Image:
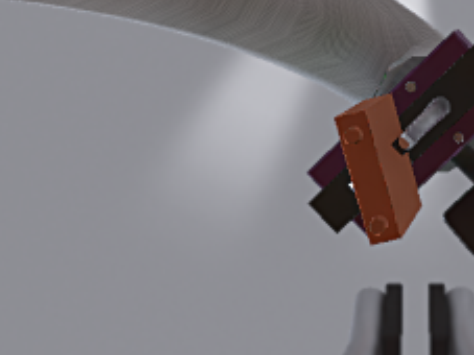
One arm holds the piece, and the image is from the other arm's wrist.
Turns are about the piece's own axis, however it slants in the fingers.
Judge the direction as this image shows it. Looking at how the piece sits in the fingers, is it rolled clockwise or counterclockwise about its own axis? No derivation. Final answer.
Clockwise
